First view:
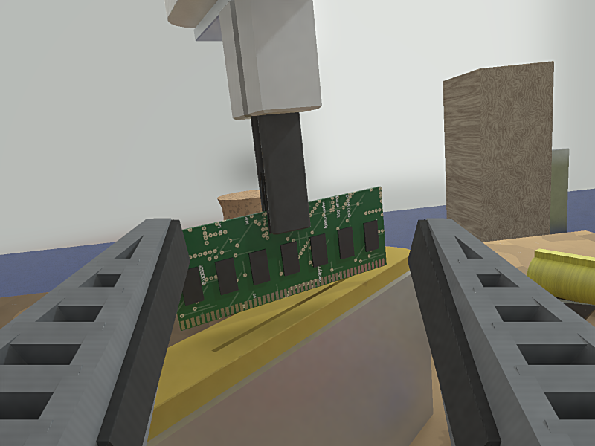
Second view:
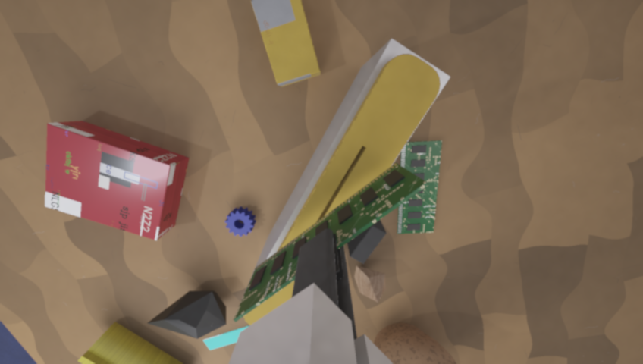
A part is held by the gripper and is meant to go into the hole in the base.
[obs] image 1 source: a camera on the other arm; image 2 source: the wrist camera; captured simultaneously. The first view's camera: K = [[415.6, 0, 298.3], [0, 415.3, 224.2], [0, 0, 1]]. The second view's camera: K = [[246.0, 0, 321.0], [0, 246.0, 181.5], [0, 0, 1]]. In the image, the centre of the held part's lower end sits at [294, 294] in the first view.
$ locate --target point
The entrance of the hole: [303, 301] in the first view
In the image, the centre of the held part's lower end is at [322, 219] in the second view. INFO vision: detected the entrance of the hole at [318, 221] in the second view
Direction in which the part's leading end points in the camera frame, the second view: [0.00, -0.26, 0.97]
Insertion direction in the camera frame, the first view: [0.10, 0.97, 0.21]
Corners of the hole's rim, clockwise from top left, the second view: [360, 148], [364, 150], [284, 282], [280, 280]
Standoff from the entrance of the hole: 6 mm
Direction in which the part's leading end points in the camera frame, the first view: [0.12, 0.96, 0.25]
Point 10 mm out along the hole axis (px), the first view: [300, 280]

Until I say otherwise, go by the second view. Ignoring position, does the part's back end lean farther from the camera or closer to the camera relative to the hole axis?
Closer

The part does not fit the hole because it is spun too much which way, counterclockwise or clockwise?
clockwise

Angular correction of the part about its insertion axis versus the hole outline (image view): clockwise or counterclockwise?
counterclockwise
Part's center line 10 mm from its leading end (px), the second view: [322, 226]
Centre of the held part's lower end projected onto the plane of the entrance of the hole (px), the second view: [322, 214]

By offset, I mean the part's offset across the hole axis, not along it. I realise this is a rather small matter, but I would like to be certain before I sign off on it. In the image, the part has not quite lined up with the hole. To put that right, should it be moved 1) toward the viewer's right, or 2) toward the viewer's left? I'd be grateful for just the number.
2

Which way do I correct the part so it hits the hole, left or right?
left

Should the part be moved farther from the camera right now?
Yes

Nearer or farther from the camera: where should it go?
farther
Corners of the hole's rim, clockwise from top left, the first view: [215, 348], [359, 269], [363, 269], [219, 349]
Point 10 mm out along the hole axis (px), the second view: [318, 230]
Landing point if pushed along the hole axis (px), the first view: [296, 305]
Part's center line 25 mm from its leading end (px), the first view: [287, 239]
